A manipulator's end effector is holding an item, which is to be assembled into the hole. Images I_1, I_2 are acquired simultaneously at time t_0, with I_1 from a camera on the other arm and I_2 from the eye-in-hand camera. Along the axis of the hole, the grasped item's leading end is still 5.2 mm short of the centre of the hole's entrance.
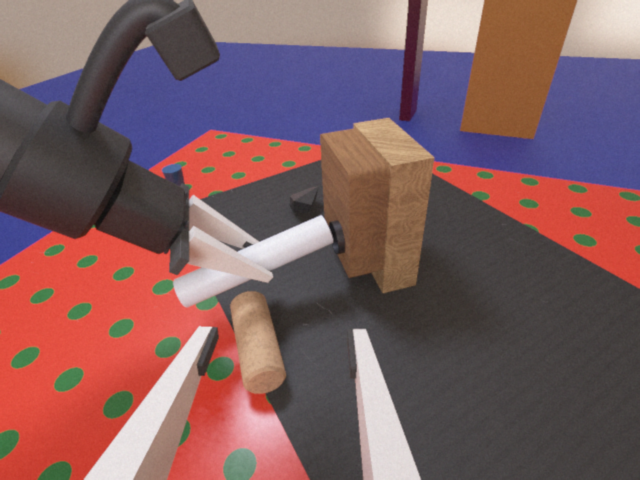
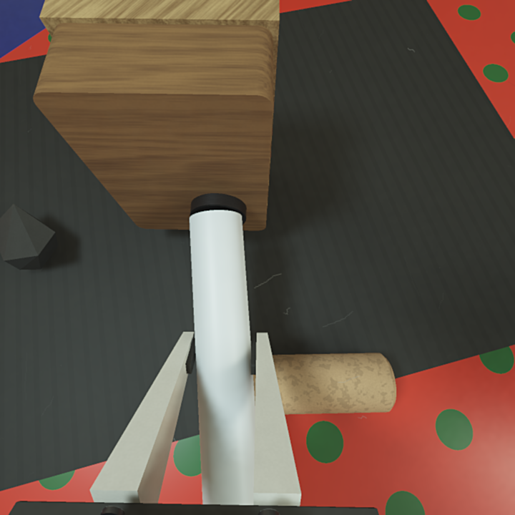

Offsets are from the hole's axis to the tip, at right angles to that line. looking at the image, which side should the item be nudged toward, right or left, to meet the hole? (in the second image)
right
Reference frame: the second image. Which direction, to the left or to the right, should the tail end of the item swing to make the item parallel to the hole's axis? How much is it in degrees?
6.8° left
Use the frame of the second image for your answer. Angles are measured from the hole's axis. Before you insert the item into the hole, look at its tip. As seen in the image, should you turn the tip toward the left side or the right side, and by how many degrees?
The right side, 6.8 degrees
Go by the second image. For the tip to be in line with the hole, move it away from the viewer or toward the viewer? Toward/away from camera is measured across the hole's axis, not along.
Away
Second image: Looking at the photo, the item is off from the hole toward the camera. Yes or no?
Yes
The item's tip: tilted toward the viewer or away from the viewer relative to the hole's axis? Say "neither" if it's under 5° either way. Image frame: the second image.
Toward
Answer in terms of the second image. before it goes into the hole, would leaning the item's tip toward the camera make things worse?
yes
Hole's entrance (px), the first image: (333, 238)
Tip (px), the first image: (326, 229)
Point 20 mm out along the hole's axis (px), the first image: (308, 243)
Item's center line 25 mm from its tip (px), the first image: (296, 242)
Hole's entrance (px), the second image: (218, 218)
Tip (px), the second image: (215, 218)
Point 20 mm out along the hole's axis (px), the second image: (215, 257)
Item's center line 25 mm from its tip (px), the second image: (219, 274)
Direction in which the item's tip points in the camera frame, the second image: [-0.08, -0.99, 0.15]
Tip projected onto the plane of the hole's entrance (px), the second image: (216, 207)
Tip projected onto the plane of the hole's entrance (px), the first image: (333, 227)
